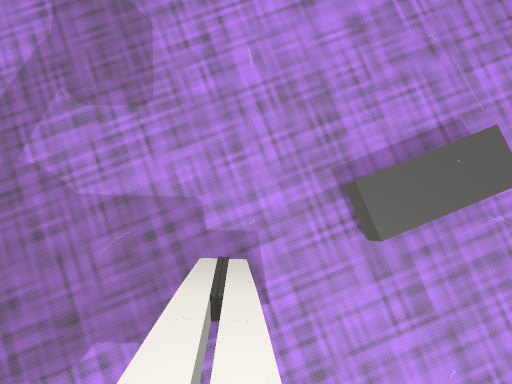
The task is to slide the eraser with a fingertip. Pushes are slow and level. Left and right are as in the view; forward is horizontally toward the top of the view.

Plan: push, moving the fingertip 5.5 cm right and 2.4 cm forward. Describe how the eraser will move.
It slides along with almost no turn.
